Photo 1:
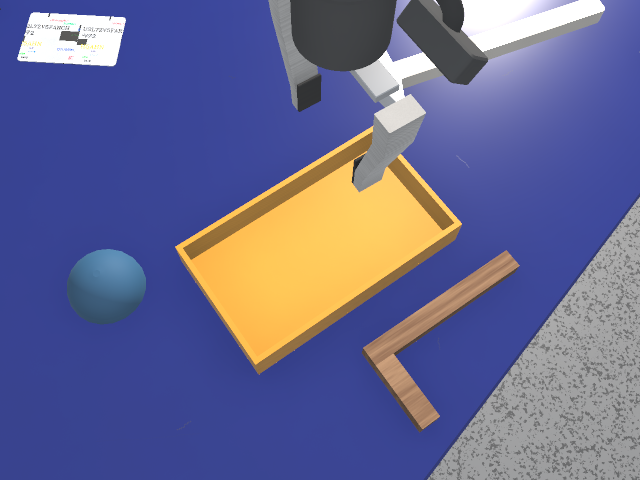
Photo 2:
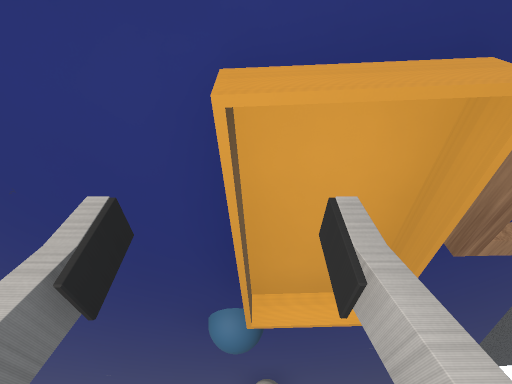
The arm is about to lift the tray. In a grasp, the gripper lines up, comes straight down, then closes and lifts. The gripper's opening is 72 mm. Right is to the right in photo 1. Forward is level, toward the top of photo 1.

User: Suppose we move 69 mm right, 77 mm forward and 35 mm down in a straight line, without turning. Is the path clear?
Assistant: No.
